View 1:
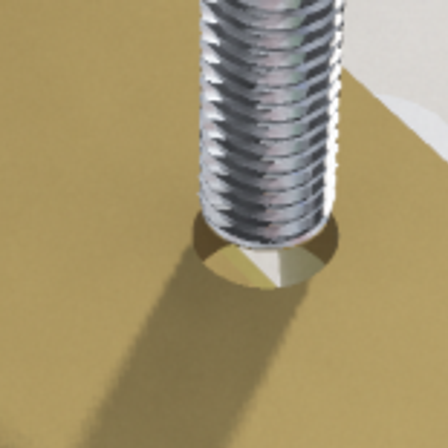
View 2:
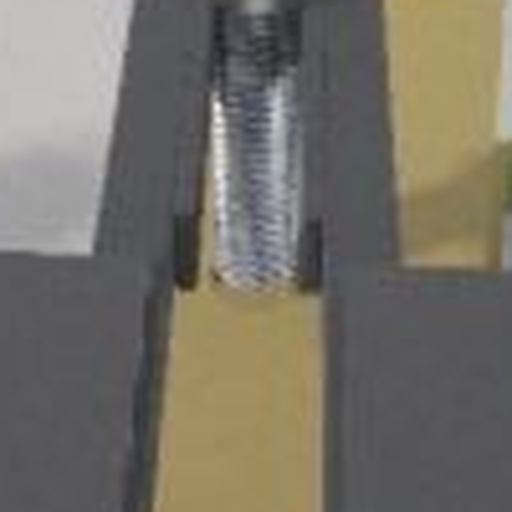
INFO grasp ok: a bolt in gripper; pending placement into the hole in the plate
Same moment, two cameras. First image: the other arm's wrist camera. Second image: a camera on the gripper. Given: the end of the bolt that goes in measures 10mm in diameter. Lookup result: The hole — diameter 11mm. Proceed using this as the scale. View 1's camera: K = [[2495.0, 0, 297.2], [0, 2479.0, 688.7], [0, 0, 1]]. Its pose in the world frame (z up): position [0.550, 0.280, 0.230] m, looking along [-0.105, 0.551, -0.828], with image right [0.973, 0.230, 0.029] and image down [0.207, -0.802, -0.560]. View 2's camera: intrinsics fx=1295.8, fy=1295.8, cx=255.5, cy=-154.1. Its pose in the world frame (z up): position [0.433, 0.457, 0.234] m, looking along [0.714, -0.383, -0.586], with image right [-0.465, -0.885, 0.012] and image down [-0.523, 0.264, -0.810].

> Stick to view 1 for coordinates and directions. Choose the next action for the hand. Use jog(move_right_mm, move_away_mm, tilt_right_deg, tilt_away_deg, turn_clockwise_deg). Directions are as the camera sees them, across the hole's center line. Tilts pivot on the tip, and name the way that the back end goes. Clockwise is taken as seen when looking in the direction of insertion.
jog(0.0, 0.0, 0, 0, 0)
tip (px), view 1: (265, 206)
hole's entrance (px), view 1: (265, 234)
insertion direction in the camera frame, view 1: [-0.03, 0.56, 0.83]
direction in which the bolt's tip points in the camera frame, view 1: [-0.03, 0.56, 0.83]
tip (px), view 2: (255, 260)
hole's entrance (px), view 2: (254, 274)
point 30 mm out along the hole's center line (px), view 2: (257, 108)
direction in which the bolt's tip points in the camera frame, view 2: [-0.01, 0.81, 0.58]
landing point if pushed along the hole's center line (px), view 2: (254, 274)
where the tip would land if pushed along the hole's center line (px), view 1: (265, 234)
